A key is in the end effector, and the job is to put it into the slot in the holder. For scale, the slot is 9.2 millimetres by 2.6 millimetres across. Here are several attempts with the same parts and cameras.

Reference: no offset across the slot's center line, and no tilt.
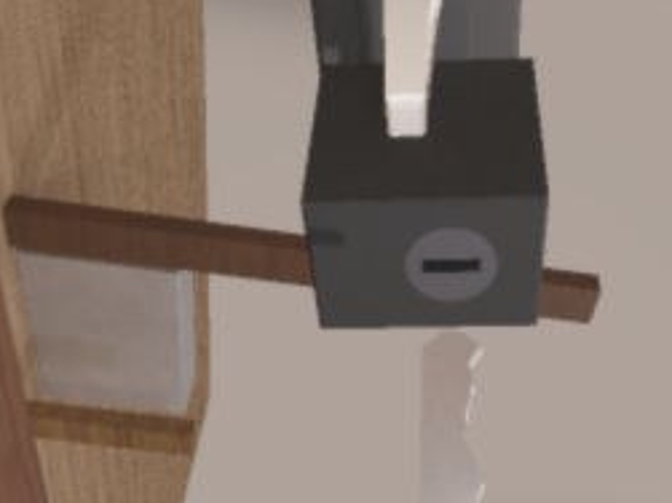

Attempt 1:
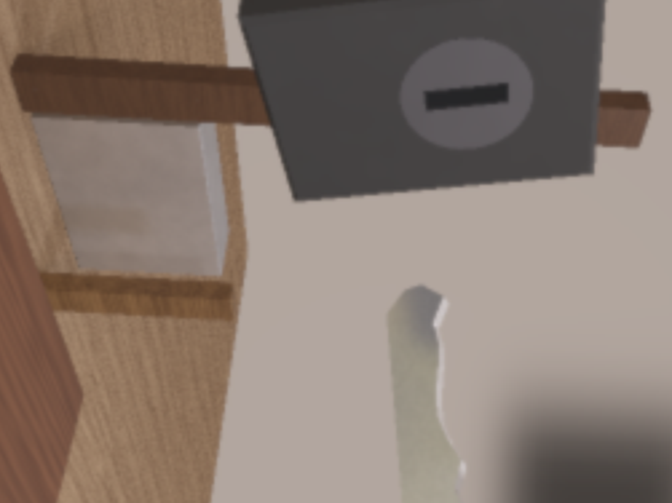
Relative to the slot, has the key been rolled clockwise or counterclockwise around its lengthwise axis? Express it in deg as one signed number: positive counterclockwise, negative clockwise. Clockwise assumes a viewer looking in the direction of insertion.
+16

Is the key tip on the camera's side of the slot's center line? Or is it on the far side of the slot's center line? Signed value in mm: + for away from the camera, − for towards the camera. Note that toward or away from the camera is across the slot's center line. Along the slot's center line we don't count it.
+31
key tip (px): (415, 290)
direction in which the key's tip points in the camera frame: [-0.07, -0.92, 0.40]
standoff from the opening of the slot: 1 mm
